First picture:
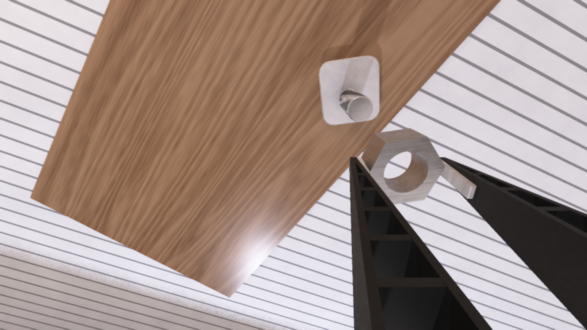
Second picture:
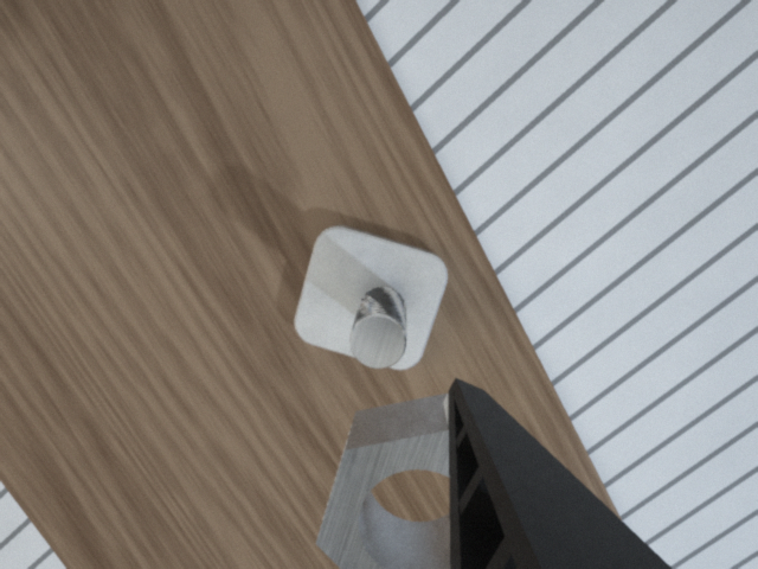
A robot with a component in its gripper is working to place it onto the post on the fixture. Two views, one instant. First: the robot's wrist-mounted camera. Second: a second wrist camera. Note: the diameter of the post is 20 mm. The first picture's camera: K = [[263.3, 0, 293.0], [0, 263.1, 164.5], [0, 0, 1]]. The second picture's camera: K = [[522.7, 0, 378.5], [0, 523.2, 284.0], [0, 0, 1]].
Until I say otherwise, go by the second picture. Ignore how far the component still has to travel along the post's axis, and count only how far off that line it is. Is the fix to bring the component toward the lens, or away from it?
Toward the lens, 4 mm.

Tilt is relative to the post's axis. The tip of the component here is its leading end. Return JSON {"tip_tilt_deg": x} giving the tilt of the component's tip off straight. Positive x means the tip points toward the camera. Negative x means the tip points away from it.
{"tip_tilt_deg": -3}

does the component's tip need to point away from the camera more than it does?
no

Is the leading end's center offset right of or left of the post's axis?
right

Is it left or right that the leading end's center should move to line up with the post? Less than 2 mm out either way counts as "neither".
left
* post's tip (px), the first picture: (360, 109)
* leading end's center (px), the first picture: (391, 160)
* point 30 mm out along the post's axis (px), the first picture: (371, 118)
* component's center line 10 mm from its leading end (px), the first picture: (399, 167)
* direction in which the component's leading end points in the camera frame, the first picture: [-0.05, -0.36, 0.93]
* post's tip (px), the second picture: (377, 342)
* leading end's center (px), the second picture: (418, 475)
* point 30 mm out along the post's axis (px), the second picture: (372, 377)
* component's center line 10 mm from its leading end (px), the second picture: (418, 502)
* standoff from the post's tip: 71 mm
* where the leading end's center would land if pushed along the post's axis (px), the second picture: (411, 354)
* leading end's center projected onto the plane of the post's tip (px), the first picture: (360, 125)
